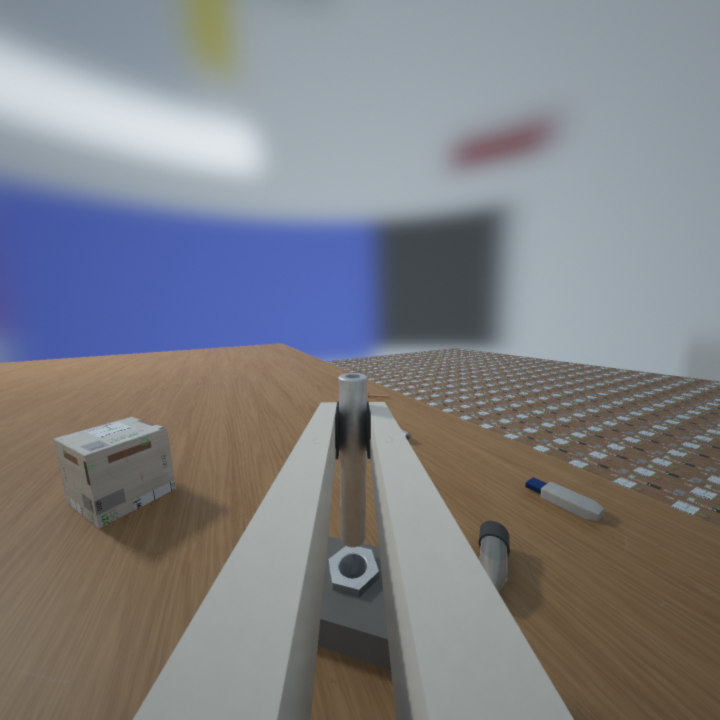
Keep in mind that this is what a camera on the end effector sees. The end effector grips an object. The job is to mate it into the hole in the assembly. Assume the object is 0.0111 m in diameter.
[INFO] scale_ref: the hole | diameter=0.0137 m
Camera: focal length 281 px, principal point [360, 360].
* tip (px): [353, 536]
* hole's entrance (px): [353, 565]
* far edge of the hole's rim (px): [352, 553]
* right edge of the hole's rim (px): [366, 563]
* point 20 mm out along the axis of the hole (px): [351, 528]
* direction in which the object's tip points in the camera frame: [0.00, 0.98, 0.21]
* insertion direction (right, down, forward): [0.03, 0.99, 0.16]
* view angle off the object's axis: 46 deg
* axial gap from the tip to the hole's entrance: 2.38 cm
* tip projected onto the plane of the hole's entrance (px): [354, 582]
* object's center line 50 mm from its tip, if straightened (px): [349, 430]
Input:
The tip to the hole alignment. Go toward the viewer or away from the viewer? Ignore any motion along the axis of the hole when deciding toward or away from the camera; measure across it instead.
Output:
away
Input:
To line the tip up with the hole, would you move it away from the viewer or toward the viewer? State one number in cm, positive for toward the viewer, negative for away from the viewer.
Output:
-0.93
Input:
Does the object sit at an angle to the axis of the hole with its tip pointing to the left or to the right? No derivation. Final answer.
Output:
left
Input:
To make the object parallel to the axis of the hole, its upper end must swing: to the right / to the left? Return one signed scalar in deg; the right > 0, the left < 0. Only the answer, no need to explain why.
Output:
-2
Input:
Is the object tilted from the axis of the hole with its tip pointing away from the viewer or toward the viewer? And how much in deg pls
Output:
away, 3 deg
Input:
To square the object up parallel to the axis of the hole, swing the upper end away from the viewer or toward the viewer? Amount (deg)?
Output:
away, 3 deg
